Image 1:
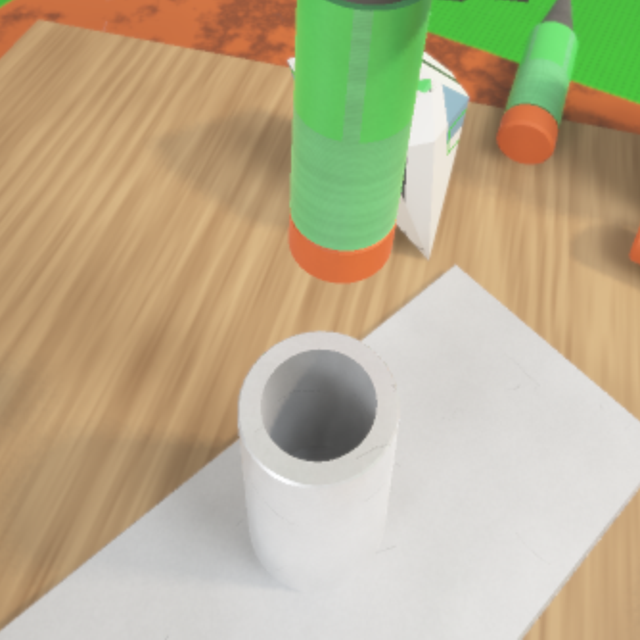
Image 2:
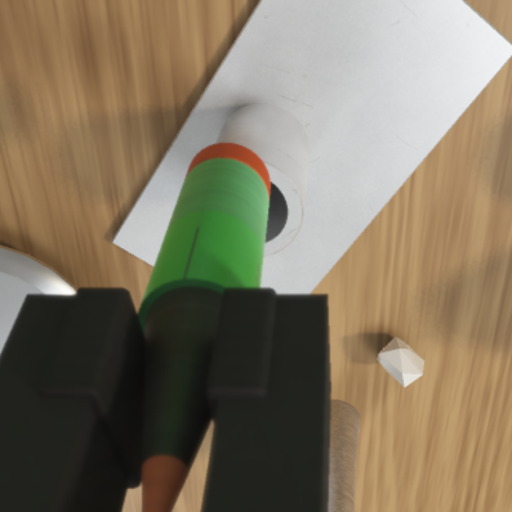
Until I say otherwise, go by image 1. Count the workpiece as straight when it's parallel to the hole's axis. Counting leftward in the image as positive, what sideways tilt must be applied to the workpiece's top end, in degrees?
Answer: 2°
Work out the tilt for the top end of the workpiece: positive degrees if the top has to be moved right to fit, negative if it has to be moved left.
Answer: -2°
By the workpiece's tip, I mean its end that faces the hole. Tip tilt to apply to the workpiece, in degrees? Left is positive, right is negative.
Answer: -2°
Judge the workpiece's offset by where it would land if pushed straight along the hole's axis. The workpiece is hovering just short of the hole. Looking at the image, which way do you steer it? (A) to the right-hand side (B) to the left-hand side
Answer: B
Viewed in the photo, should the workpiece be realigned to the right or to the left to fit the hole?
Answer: Left
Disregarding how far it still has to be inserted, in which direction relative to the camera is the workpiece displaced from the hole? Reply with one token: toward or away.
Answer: away
